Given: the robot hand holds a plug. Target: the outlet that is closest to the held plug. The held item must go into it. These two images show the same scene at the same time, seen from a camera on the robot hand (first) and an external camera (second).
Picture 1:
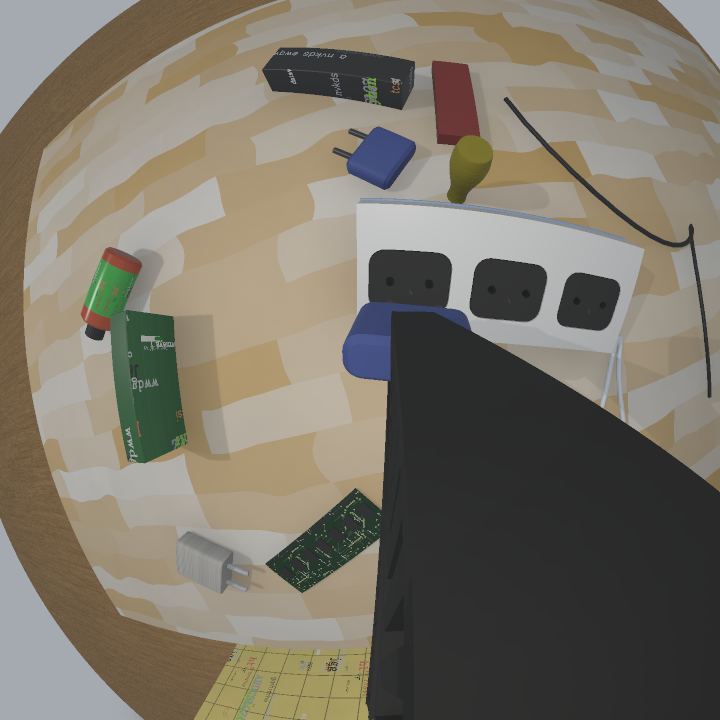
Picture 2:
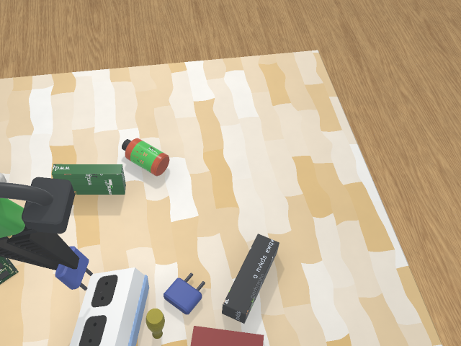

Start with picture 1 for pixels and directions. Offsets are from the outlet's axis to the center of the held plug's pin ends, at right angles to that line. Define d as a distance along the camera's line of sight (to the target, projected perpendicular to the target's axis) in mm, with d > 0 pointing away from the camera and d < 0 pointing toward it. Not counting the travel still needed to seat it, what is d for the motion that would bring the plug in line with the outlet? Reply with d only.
-1
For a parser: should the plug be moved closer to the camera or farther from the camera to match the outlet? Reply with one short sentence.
It should be moved closer to the camera.
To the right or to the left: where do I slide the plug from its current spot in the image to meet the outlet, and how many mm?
To the left, 1 mm
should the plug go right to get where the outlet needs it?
no
